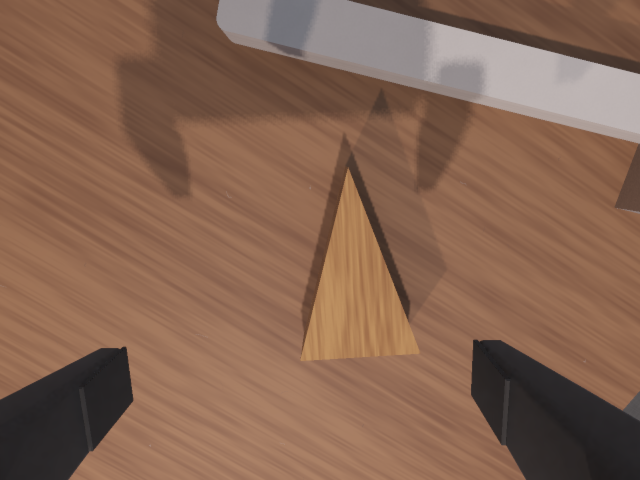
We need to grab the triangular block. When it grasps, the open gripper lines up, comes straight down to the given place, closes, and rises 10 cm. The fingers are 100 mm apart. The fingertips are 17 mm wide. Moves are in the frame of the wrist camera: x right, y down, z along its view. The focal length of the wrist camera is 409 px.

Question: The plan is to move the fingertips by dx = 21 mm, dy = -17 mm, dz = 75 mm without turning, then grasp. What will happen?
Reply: It's held firmly, and lifts cleanly.
